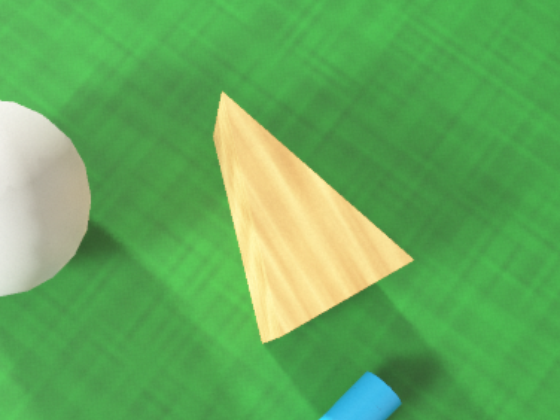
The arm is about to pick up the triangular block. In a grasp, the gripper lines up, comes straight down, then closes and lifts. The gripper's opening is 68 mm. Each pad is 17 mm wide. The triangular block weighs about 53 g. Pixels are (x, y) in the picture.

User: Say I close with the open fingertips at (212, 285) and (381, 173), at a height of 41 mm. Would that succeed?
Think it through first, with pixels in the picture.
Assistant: Way in: clear.
The fingers overlap it by 3 mm from their tips.
Width at the pads: 37 mm
Once gripped, the pads press on it about 15° from head-on.
Weight: about 53 g
Center of mass: (292, 240), 1 mm horizontally from the middle of where it's gripped
The pads can hold that.
Answer: Yes.
